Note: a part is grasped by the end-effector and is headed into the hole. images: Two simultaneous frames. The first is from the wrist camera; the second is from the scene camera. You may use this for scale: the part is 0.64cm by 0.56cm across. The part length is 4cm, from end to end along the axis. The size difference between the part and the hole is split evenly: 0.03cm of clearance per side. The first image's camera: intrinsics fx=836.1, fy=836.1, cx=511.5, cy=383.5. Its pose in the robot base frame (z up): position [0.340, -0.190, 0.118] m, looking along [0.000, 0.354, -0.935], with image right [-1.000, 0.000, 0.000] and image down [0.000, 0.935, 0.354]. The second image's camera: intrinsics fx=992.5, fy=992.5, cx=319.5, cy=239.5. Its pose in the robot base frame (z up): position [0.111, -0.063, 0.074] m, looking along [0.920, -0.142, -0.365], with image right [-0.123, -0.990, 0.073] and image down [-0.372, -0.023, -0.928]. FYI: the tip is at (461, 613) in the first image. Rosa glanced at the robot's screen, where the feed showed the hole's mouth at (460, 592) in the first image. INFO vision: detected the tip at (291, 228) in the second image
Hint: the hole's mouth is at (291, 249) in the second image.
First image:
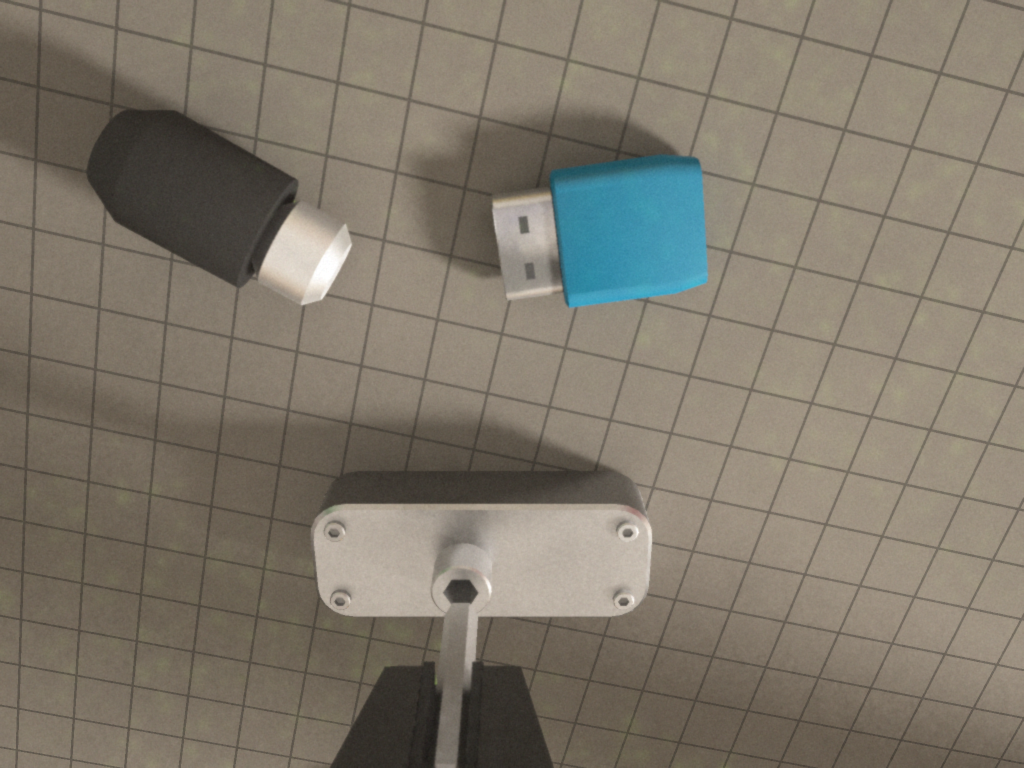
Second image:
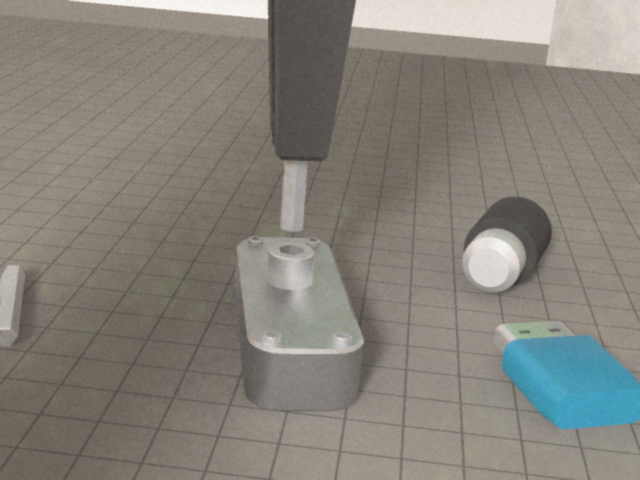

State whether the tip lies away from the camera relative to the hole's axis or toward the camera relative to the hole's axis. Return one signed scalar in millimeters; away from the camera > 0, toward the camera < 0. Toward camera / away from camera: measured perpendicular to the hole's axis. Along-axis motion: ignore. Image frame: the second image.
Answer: -0.5
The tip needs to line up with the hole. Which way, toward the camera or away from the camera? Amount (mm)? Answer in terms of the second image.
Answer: away, 0.5 mm
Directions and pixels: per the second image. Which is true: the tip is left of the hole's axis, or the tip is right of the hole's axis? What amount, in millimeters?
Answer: left, 0.4 mm
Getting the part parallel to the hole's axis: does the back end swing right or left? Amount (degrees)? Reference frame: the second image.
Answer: 0 degrees
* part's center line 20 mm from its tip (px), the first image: (454, 685)
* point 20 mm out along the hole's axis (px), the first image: (454, 659)
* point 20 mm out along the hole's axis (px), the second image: (296, 177)
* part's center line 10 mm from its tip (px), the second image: (293, 192)
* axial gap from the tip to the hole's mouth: 6.2 mm
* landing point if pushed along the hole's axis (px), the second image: (289, 250)
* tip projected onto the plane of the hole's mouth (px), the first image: (463, 594)
